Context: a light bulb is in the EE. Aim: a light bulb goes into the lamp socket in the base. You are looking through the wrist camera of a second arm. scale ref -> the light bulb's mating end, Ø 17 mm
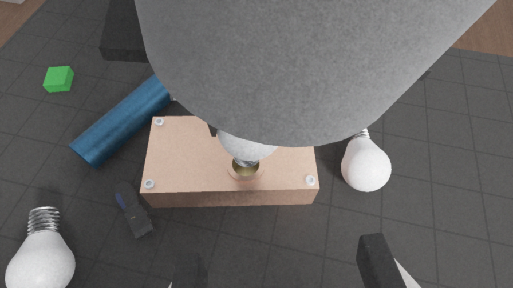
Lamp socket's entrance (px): (245, 163)
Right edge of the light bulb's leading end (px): (259, 155)
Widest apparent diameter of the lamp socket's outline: 28 px
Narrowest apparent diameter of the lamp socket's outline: 25 px
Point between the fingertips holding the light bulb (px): (249, 131)
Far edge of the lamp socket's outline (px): (245, 151)
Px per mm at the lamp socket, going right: 1.5
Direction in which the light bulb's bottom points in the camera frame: [-0.07, 0.41, 0.91]
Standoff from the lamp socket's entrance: 16 mm
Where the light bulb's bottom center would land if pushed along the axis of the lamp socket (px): (247, 166)
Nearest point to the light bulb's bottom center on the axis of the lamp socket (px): (245, 151)

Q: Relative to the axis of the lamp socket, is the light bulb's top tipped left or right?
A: Right

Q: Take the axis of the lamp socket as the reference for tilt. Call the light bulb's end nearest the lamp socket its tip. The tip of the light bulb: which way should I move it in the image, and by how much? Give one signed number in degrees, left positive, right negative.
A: -3.0°

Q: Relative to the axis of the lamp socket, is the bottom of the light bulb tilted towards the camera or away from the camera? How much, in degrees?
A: Away, 6.3 degrees

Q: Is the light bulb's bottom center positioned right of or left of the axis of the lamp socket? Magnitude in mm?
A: Right, 1 mm

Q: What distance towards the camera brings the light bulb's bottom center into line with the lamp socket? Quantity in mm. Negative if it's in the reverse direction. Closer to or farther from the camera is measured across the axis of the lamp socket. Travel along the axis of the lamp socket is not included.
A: -2

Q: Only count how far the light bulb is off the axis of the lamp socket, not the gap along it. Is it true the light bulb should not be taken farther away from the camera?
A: No
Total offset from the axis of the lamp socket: 3 mm
